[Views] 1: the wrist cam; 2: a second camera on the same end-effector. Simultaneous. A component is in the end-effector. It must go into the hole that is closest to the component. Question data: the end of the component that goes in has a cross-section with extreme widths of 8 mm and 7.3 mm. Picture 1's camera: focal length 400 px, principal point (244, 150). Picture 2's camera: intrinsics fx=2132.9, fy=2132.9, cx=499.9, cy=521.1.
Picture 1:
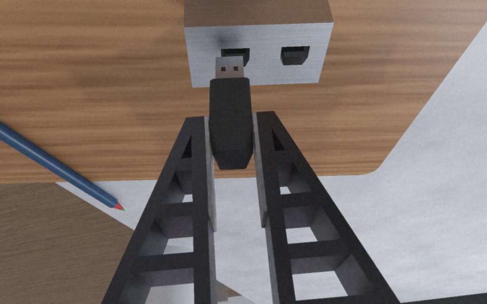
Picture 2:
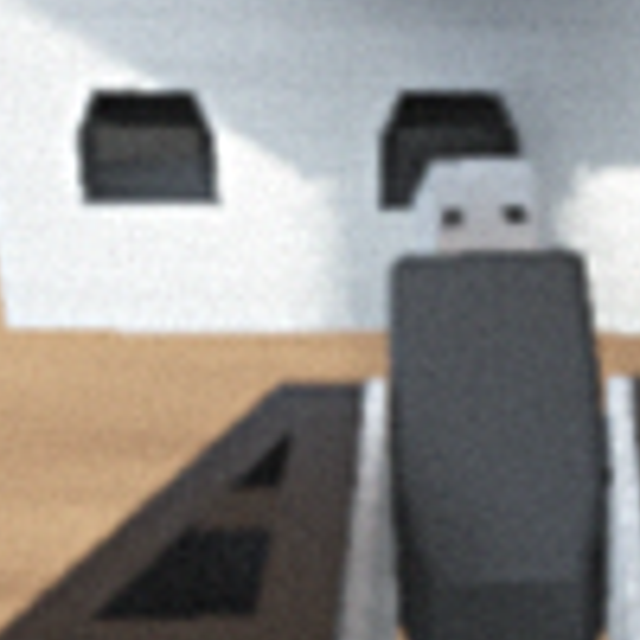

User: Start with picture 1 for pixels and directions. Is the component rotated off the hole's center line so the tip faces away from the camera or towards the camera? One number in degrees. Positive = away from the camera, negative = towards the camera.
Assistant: +6.6
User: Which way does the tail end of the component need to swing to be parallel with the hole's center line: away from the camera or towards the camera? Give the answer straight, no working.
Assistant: Away
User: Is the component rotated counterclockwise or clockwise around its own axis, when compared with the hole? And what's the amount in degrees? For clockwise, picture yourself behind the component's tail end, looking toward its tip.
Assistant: Counterclockwise, 2.0°
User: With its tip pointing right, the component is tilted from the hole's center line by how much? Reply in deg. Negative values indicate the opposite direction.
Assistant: +1.3
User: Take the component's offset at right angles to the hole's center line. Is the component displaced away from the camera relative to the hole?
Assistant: No
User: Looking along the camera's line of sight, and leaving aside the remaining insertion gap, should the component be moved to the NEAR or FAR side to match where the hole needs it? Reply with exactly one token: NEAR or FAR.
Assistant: FAR
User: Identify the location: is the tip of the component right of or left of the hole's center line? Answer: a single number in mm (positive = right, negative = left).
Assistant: -1.8
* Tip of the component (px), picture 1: (229, 65)
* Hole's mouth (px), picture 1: (235, 58)
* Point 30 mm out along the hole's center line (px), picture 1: (241, 139)
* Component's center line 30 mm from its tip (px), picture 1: (231, 143)
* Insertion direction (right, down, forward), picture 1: [-0.07, -0.85, 0.52]
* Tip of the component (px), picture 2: (481, 210)
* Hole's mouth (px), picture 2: (449, 151)
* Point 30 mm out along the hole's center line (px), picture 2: (448, 432)
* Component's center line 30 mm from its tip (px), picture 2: (503, 565)
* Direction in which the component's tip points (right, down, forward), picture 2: [-0.04, -0.69, 0.72]
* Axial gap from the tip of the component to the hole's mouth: 4.5 mm
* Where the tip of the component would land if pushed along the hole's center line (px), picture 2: (480, 174)
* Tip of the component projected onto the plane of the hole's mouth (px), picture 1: (229, 54)
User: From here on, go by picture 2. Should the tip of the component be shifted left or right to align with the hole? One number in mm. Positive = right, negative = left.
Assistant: -1.9
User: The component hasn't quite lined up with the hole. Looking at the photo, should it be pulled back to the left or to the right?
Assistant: It should be pulled back to the left.
